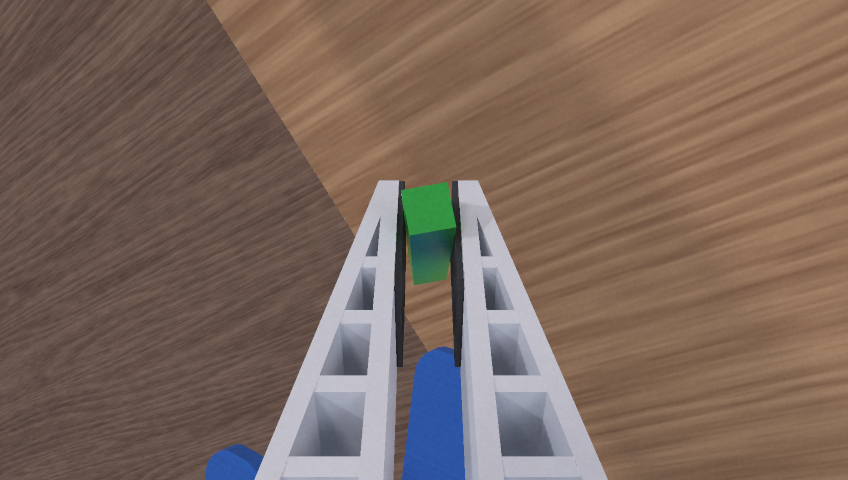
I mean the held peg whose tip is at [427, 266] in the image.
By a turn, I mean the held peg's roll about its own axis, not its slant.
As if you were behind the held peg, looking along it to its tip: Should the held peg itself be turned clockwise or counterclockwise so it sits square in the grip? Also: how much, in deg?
clockwise, 10 deg
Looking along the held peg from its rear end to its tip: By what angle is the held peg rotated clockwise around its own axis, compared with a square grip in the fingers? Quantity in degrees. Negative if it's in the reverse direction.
-10
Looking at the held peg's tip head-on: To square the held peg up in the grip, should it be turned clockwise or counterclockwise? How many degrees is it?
counterclockwise, 10 deg
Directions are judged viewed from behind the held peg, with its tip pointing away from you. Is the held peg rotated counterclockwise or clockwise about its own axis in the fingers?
counterclockwise
